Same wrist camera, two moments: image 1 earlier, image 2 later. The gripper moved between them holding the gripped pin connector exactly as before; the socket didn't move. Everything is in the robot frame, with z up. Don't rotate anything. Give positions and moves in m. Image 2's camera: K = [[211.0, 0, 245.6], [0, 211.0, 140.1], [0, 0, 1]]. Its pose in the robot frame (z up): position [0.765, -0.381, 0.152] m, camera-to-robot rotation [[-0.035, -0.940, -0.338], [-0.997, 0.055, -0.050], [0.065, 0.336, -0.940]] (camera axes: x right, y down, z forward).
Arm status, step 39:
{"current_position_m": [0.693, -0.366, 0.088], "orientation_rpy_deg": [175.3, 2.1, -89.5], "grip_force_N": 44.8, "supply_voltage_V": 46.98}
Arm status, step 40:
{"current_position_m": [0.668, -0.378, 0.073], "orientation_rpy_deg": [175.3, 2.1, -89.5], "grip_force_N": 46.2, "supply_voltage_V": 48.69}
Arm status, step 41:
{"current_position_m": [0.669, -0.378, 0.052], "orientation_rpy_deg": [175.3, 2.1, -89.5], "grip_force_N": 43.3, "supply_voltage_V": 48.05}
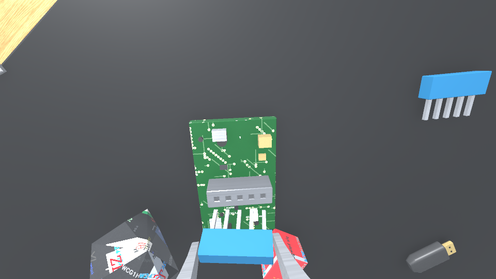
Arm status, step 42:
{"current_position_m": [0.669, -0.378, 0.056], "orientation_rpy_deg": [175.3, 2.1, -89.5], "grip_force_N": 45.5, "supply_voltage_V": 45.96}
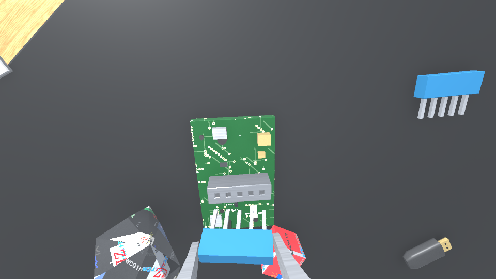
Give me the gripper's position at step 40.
[0.668, -0.378, 0.073]
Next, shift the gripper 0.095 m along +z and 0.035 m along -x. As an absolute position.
[0.634, -0.378, 0.151]
